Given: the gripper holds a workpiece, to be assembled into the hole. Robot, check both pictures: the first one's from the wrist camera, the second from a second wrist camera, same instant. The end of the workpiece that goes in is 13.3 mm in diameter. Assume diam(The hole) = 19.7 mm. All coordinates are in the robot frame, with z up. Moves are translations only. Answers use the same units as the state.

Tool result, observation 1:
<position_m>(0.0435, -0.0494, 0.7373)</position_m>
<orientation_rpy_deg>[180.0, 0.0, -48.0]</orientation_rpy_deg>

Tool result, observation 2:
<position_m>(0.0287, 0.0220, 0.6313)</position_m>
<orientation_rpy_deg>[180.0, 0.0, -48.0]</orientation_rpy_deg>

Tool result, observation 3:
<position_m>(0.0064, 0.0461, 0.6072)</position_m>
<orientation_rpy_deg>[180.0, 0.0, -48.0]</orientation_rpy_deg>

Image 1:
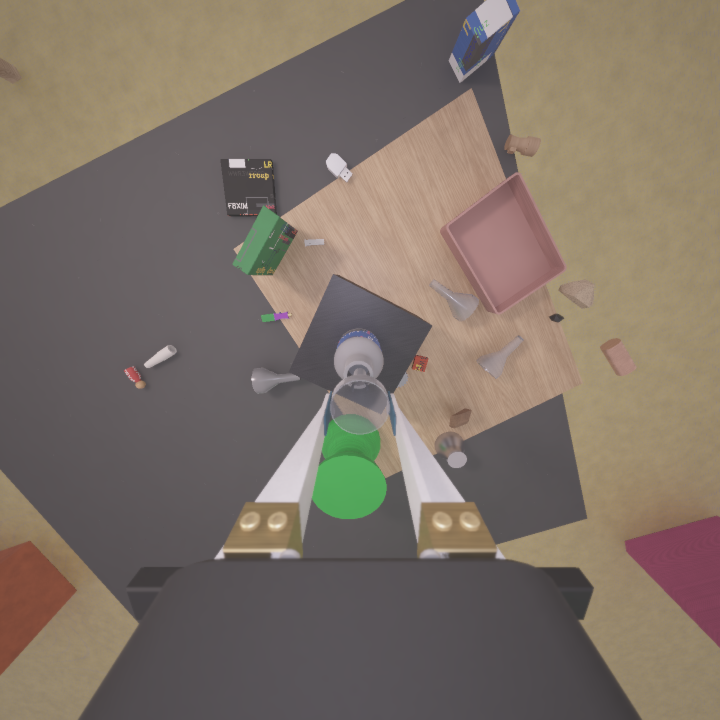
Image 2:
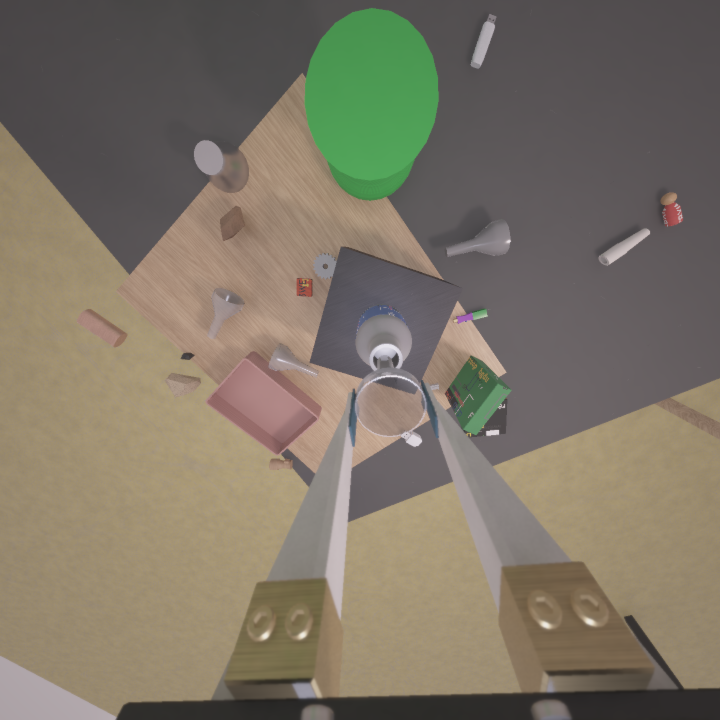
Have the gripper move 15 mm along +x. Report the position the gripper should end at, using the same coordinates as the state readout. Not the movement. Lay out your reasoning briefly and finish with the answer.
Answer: Now at (0.0064, 0.0461, 0.6072)
Move by (0.0150, 0.0000, 0.0000)
x: 0.0064 + 0.0150 = 0.0214
y: 0.0461 + 0.0000 = 0.0461
z: 0.6072 + 0.0000 = 0.6072
=> (0.0214, 0.0461, 0.6072)
